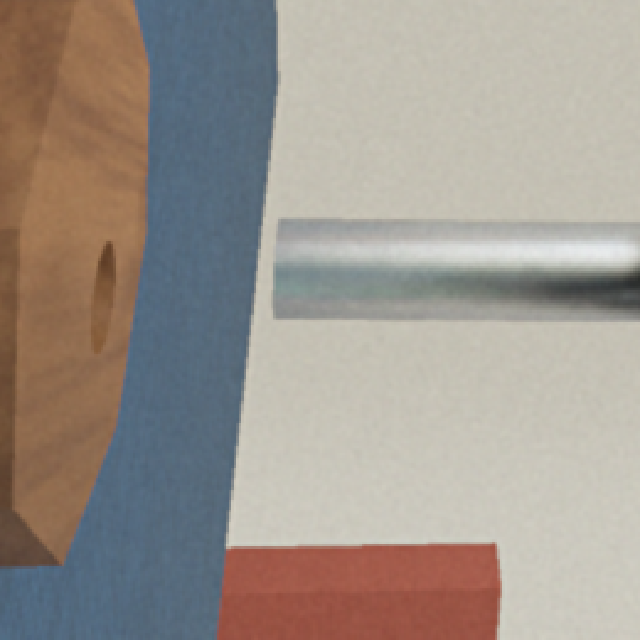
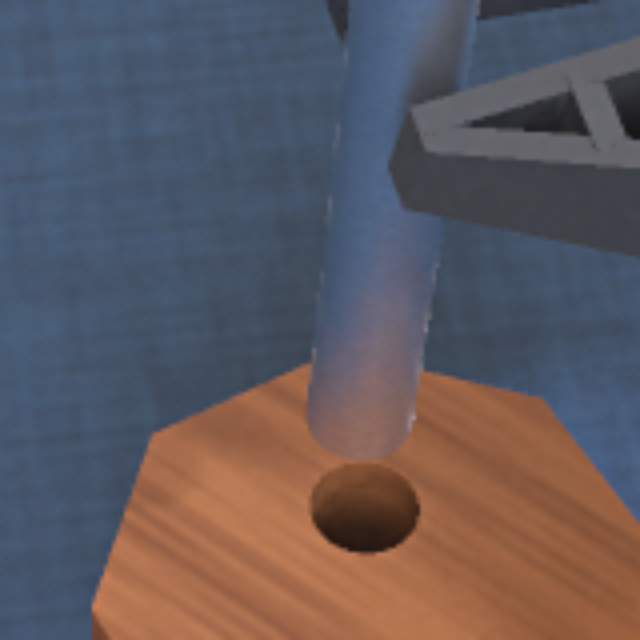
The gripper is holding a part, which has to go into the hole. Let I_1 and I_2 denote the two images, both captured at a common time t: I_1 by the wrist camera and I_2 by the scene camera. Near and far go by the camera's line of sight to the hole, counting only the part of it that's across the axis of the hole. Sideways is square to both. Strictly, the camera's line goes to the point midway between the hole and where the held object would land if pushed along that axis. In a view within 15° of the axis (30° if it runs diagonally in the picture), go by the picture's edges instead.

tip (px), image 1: (277, 267)
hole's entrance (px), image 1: (103, 296)
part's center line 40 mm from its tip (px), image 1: (621, 271)
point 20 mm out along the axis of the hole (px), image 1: (280, 295)
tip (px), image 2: (359, 416)
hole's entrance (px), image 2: (364, 507)
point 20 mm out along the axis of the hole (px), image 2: (376, 396)
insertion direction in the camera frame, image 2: [0.02, 0.56, 0.83]
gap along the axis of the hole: 20 mm
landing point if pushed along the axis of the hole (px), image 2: (348, 524)
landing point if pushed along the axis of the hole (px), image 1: (106, 269)

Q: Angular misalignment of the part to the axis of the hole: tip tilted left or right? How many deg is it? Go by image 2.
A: left, 1°

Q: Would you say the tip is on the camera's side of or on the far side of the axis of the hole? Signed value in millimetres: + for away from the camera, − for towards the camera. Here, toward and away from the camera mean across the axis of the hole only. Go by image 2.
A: -2

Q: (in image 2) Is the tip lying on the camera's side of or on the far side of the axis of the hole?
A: camera's side

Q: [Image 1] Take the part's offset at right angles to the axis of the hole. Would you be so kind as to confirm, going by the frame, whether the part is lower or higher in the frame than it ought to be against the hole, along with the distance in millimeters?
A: Higher, 3 mm
